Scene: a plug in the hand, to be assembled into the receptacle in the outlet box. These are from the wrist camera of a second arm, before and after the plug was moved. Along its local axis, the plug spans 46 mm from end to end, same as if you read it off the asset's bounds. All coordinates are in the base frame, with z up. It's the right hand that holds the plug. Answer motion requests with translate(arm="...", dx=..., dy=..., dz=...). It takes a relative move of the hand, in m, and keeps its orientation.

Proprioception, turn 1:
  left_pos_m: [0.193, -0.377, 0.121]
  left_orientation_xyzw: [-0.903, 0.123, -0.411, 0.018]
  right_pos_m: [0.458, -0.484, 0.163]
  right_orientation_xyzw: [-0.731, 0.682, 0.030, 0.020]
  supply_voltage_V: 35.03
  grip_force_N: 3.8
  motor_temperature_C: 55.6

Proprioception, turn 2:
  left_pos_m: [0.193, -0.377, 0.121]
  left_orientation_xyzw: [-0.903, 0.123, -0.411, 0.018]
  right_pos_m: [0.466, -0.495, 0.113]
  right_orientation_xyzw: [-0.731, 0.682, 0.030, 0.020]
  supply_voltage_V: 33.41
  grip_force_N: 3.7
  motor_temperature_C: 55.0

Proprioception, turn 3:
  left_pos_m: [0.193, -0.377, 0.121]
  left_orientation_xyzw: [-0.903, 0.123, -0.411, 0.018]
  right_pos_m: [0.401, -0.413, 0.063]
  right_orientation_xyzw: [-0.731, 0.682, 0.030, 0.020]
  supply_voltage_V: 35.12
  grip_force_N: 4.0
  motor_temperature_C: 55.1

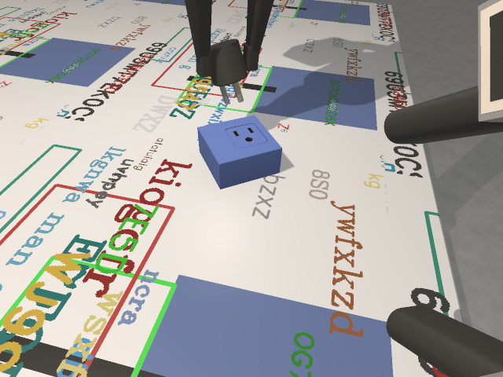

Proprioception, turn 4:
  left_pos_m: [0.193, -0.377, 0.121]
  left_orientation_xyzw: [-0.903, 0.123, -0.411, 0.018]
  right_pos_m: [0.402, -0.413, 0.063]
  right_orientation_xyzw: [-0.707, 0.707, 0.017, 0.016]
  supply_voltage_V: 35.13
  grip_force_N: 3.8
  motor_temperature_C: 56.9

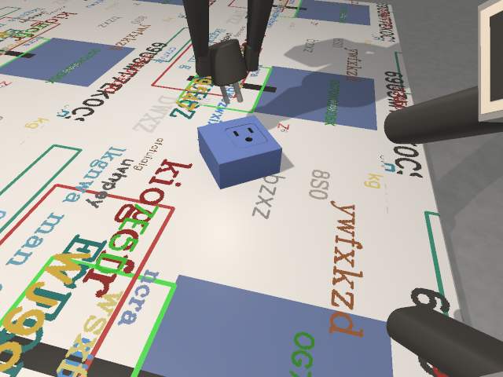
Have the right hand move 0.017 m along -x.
translate(arm="right", dx=-0.017, dy=0.000, dz=0.000)
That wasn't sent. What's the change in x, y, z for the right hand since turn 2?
[-0.064, 0.082, -0.050]
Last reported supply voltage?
35.13 V
